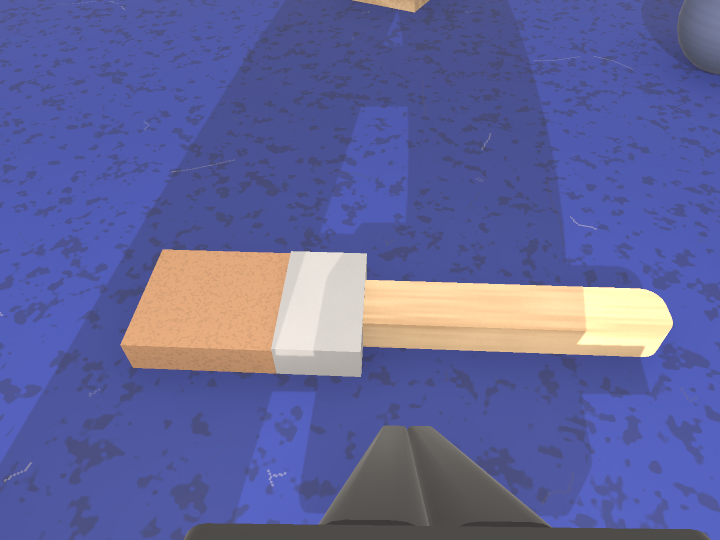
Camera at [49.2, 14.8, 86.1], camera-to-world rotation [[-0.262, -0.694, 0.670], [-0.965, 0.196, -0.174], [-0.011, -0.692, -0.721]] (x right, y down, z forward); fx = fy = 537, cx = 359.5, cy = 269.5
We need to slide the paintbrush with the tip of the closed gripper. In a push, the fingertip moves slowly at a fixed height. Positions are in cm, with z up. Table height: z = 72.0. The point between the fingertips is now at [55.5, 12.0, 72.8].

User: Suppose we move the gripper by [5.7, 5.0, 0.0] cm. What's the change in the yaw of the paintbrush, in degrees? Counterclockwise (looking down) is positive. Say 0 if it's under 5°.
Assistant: -10

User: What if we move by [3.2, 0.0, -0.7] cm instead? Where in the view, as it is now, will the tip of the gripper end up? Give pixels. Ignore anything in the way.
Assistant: [373, 351]

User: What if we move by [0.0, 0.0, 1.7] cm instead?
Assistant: [410, 399]
